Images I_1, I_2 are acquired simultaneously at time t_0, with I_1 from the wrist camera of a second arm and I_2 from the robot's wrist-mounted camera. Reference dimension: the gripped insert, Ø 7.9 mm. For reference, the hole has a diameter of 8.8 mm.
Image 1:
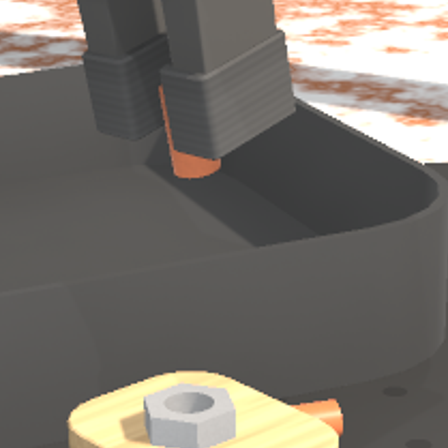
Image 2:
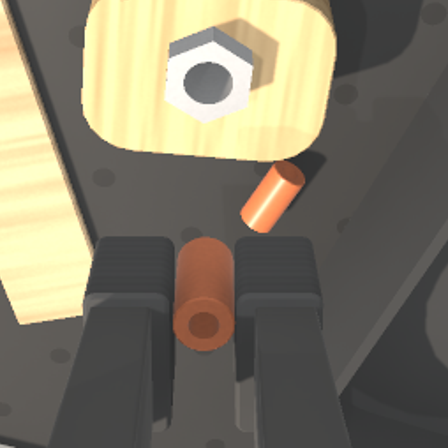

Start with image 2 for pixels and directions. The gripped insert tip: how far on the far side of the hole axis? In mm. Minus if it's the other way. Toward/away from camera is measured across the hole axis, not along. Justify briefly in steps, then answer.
Image 2: tip at (205, 262), hole at (208, 83)
Image 1: tip at (197, 167), hole at (189, 402)
Let g be the gap along the axis, d the offset away from image 2's camera, and s the offset to the right in image 2
s ≈ 0.1 mm
In image 2 it looks 25.1 mm out along the axis: 0.53 g + 0.85 d = 25.1
In image 1 it looks 39.0 mm out along the axis: 0.9 g + 0.29 d + 0.31 s = 39.0
Solving: g = 42.3 mm, d = 3.2 mm
So: 3.2
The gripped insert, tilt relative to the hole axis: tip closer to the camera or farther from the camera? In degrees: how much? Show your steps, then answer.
If it were straight, the gripped insert would be seen about 42° from end-on
It's seen about 31° from end-on
Its tail end leans 42 - 31 = 11° closer to the camera, so its tip points farther from the camera
So: 11° farther
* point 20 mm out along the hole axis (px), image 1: (186, 296)
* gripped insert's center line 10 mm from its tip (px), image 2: (204, 302)
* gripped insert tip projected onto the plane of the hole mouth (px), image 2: (208, 99)
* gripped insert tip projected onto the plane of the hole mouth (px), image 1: (202, 396)
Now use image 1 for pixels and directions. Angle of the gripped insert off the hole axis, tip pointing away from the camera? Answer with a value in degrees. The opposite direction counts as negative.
8
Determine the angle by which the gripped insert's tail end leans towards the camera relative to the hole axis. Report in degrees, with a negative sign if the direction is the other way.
8
